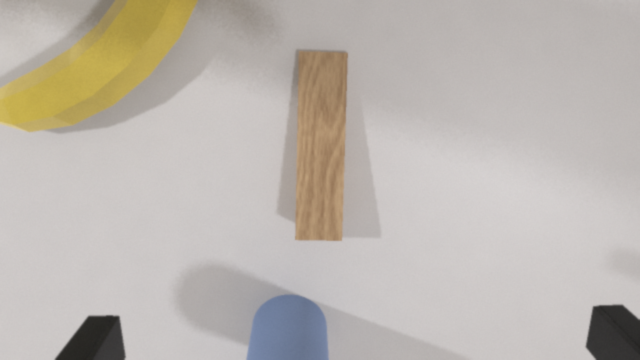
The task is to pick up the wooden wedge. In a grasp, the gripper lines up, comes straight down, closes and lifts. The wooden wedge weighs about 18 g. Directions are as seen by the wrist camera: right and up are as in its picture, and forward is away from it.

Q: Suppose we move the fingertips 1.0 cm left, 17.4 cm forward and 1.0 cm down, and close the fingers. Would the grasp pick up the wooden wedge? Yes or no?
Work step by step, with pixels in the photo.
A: Open fingertips: (224, 258) and (407, 255)
Their height above the table: 1.1 cm
Way in: clear.
Between the pads: nothing. They close 0.9 cm to the side of it.
Answer: No
